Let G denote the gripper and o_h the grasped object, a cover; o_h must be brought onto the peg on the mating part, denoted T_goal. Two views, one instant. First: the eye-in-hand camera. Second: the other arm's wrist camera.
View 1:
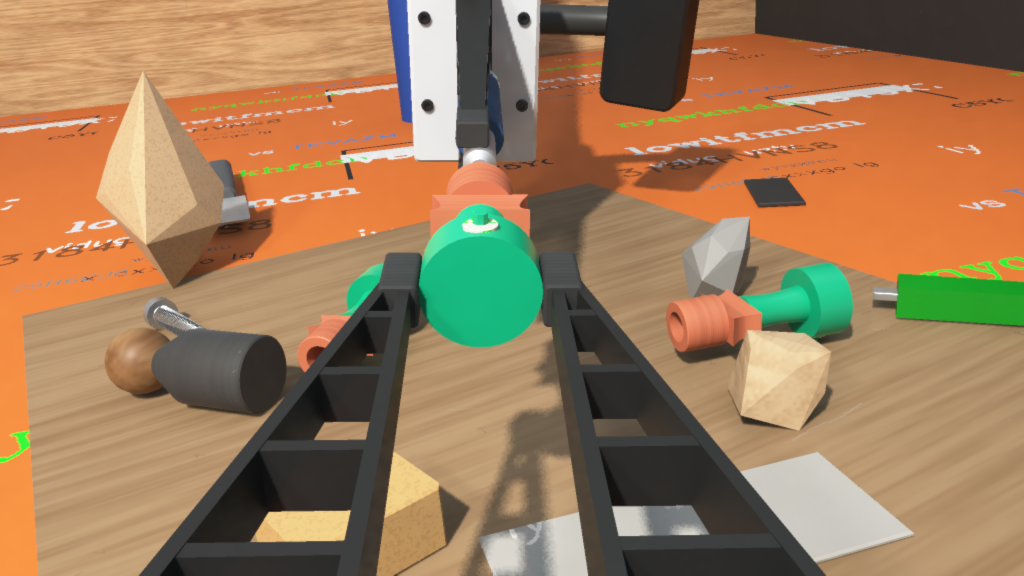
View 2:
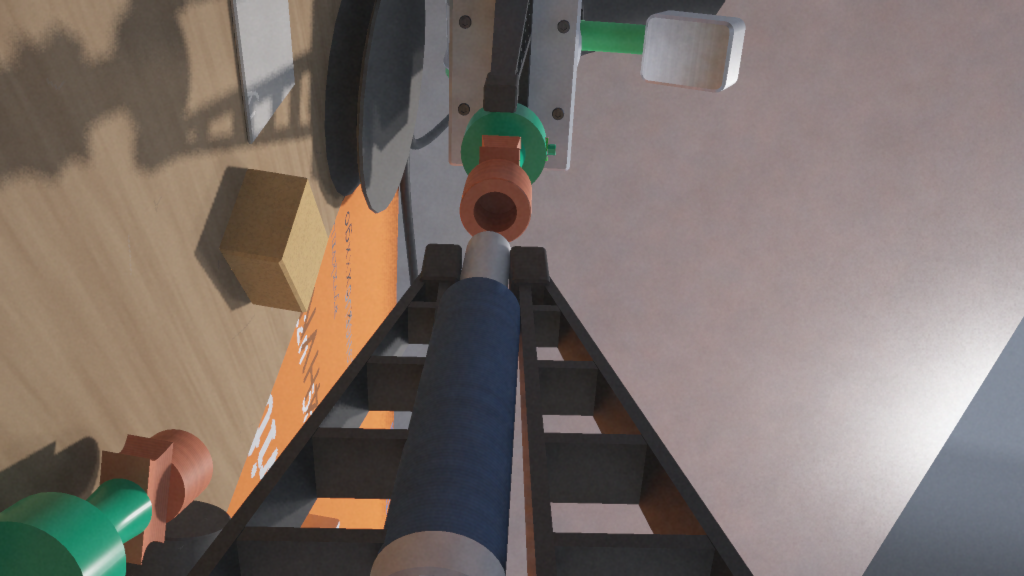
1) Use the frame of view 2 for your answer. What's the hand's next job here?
It's lined up and straight, so push it straight on.
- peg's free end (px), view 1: (479, 168)
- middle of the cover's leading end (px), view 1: (479, 193)
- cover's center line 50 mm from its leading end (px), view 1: (480, 280)
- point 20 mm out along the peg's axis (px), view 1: (479, 193)
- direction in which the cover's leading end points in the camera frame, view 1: [-0.04, -0.44, 0.90]
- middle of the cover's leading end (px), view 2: (495, 212)
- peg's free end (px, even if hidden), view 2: (489, 248)
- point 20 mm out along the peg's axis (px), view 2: (494, 213)
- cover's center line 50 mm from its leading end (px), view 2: (504, 147)
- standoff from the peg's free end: 20.6 mm
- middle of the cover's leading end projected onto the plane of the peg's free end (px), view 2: (489, 248)
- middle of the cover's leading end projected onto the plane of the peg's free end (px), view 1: (479, 168)
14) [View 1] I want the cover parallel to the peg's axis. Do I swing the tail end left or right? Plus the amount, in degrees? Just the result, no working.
left, 0.1°
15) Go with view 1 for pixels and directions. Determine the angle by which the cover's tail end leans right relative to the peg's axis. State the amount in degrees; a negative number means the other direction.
0.1
